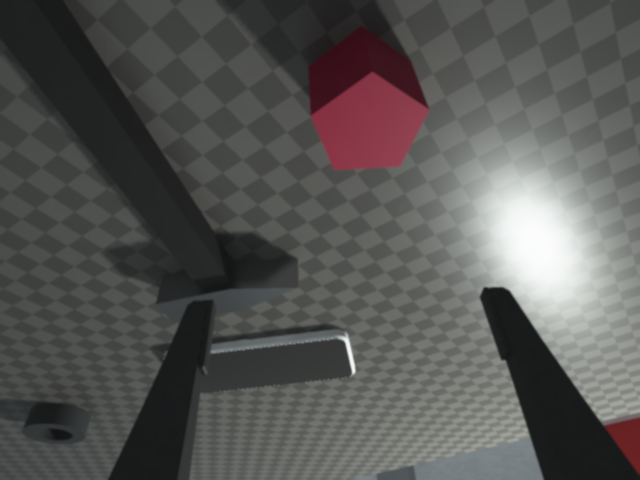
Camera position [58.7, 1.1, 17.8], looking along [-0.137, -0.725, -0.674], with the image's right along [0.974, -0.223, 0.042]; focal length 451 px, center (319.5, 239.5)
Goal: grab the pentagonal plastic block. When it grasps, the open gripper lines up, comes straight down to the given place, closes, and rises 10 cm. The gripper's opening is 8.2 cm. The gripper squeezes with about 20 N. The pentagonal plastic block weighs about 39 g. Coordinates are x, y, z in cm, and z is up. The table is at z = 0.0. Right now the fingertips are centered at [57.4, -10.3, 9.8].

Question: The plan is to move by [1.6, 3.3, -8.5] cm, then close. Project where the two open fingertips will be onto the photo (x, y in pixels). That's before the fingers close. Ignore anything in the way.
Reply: [247, 60] and [464, 52]

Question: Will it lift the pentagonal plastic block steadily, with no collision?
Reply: No
